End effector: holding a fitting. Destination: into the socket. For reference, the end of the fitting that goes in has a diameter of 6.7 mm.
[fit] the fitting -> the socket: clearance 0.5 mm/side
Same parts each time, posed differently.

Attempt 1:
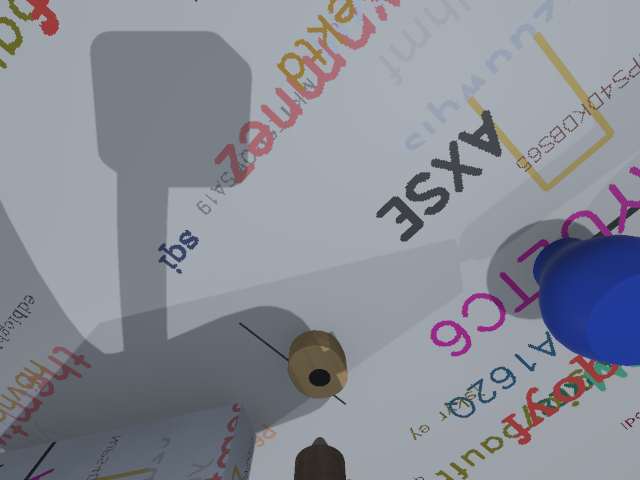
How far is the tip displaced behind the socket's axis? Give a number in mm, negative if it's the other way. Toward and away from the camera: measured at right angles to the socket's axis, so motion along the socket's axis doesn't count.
0.0
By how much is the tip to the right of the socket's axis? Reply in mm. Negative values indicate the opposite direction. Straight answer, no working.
0.0
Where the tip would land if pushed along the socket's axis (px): x=319, y=377

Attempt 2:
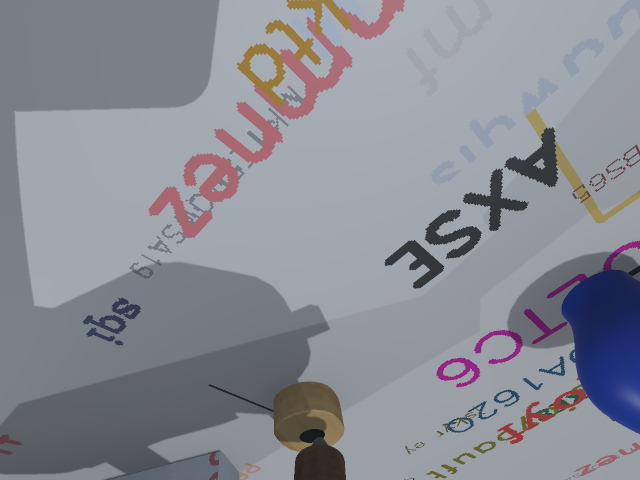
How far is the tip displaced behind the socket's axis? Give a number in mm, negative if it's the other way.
-3.3
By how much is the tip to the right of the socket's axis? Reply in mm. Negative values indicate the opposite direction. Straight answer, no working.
2.0
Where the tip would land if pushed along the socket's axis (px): x=318, y=429

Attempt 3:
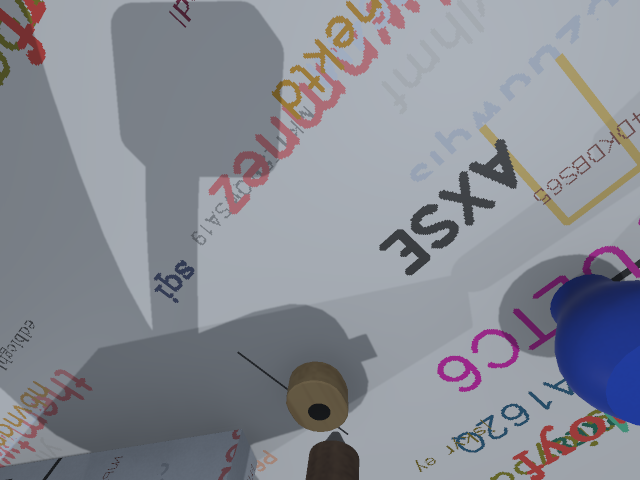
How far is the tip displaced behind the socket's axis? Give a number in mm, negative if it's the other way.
-10.8
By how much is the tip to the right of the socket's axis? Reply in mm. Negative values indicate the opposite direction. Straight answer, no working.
5.4
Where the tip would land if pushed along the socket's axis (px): x=336, y=388

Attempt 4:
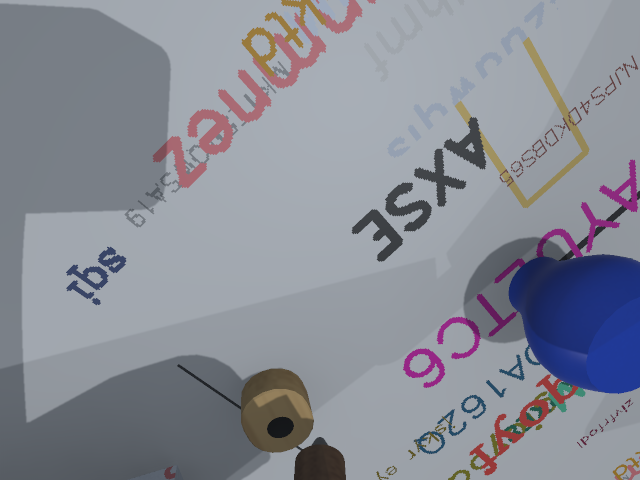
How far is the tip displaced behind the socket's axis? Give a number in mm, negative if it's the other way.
4.4
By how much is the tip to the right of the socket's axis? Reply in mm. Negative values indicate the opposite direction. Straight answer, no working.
10.3
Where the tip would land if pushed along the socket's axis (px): x=317, y=430

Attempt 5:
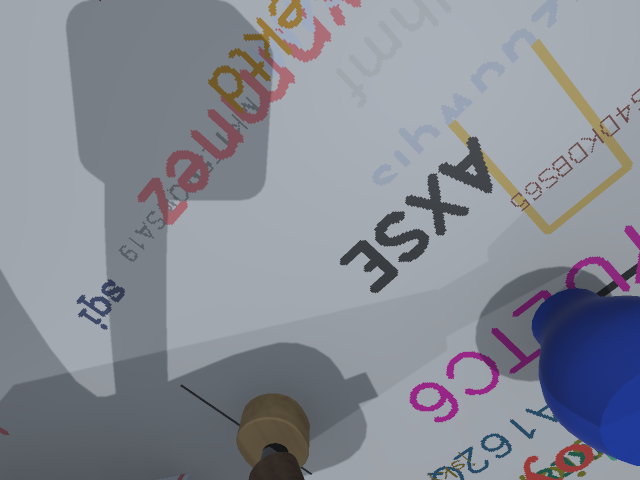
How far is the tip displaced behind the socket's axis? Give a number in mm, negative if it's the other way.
-3.7
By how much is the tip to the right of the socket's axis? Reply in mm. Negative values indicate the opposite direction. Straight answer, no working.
-2.4
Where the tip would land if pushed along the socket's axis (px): x=268, y=442

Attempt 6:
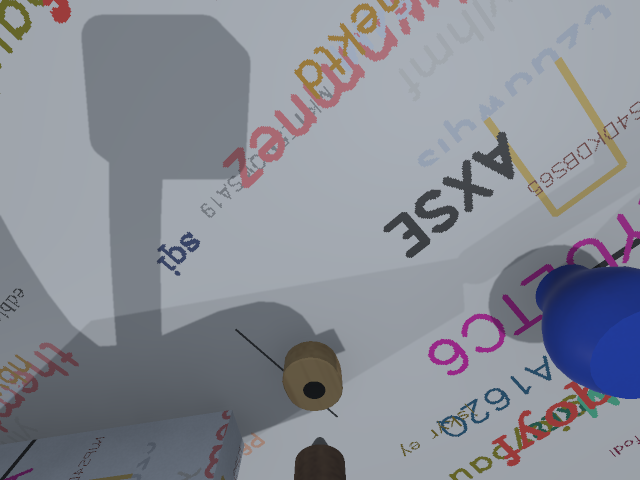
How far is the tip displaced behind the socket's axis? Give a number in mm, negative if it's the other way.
-2.3
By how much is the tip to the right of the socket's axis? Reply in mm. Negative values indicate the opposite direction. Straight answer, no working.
1.8
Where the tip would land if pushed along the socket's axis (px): x=319, y=384

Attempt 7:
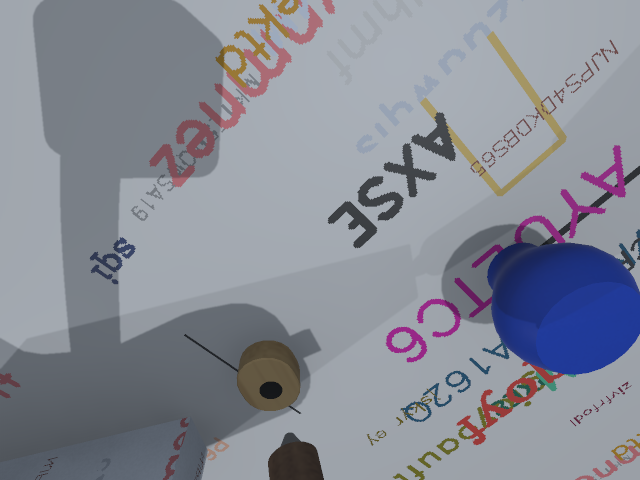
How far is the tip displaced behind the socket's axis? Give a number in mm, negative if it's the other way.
-3.5
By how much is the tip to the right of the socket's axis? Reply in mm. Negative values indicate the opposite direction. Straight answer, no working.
6.0
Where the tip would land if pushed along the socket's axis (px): x=289, y=382

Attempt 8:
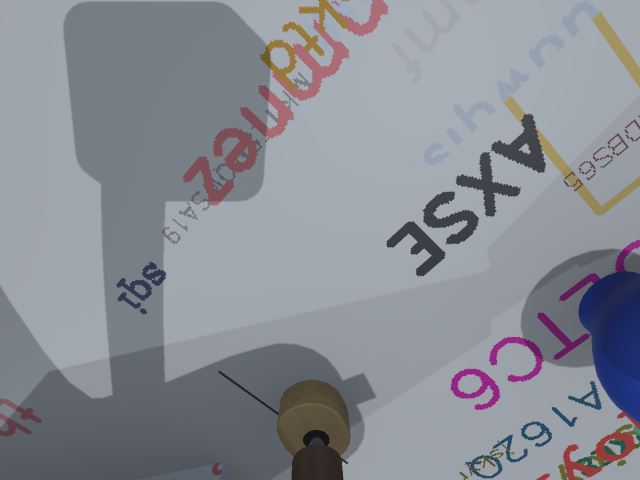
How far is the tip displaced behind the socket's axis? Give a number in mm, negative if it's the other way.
0.1
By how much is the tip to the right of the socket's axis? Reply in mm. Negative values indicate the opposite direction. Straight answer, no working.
0.1
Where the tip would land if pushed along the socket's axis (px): x=316, y=440
